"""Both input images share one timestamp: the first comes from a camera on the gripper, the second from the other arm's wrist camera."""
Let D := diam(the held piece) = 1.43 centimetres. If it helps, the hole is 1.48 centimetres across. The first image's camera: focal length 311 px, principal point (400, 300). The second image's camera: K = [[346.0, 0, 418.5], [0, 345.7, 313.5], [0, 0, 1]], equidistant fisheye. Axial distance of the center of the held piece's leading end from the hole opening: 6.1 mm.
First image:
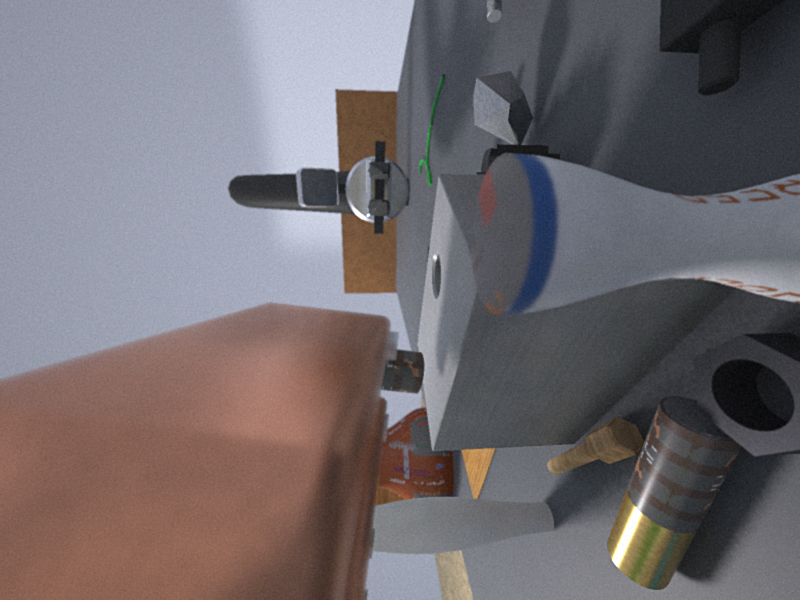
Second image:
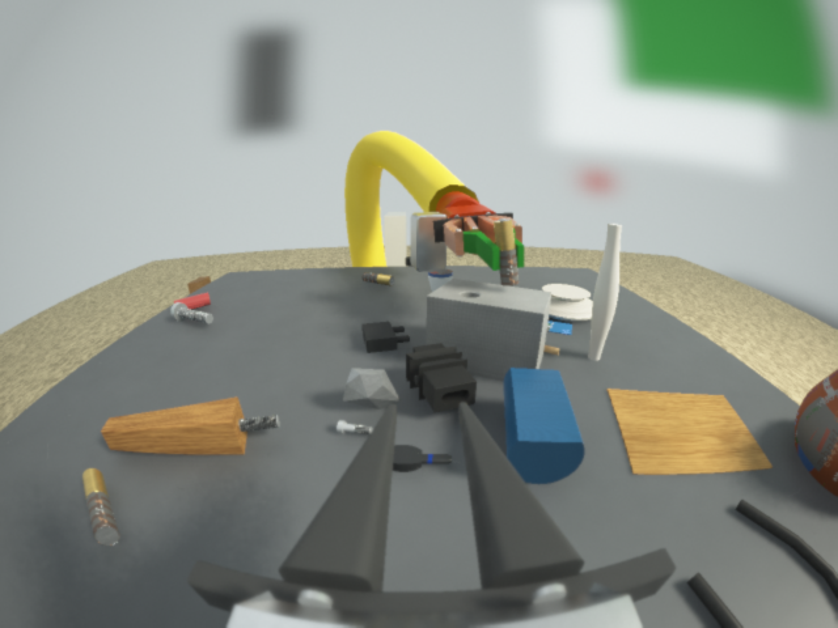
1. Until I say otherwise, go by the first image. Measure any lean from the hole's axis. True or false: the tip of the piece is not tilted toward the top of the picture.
True
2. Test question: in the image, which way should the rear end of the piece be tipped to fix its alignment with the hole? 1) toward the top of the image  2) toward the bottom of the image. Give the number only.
2
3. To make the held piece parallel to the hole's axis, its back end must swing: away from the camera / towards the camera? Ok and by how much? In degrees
away, 5 degrees
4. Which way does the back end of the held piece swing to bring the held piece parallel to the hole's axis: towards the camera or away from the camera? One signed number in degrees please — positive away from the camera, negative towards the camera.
5
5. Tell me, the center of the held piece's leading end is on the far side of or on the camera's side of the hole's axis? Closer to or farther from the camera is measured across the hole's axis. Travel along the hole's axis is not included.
far side
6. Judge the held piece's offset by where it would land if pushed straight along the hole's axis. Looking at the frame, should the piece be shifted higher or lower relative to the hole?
Higher
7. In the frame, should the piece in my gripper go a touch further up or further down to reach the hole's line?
up
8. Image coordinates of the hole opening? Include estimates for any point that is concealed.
(436, 275)
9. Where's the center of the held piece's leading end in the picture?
(419, 372)
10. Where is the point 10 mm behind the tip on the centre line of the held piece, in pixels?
(391, 369)
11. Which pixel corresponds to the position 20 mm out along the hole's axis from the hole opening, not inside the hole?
(378, 275)
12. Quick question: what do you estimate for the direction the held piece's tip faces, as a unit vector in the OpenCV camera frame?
[0.98, 0.14, 0.14]
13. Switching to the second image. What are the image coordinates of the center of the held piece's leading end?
(509, 283)
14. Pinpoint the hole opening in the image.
(470, 294)
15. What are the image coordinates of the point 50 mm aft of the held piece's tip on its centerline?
(502, 220)
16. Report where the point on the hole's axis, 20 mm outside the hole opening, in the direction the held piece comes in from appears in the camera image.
(471, 268)
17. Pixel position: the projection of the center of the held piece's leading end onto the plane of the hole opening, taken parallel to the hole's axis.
(509, 291)
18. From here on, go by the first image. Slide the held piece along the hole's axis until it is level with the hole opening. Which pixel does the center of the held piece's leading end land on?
(436, 372)
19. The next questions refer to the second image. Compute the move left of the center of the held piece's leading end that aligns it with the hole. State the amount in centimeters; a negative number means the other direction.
3.01
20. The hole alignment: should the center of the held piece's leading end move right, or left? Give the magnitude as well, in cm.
left, 3.01 cm
